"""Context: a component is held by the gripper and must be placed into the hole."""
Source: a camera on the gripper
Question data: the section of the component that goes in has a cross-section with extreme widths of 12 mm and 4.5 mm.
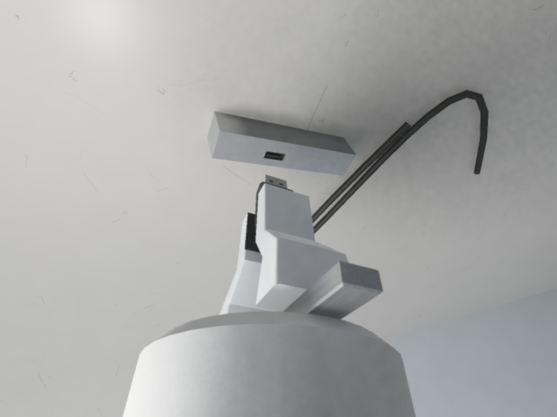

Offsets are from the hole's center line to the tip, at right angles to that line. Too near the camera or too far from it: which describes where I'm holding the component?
Too near the camera.
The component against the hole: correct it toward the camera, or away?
away
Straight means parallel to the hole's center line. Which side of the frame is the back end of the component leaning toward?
Left
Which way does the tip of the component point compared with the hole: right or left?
Right
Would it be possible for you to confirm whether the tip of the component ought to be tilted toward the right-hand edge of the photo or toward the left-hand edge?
It ought to be tilted toward the left-hand edge.
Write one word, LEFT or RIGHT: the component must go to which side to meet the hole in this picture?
RIGHT
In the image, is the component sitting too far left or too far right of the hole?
Left
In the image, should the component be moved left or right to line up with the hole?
Right
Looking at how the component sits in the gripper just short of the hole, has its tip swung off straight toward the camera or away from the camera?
Its tip has swung 18° away from the camera.
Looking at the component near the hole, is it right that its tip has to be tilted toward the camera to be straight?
Yes
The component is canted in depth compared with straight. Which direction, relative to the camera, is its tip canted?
Away from the camera
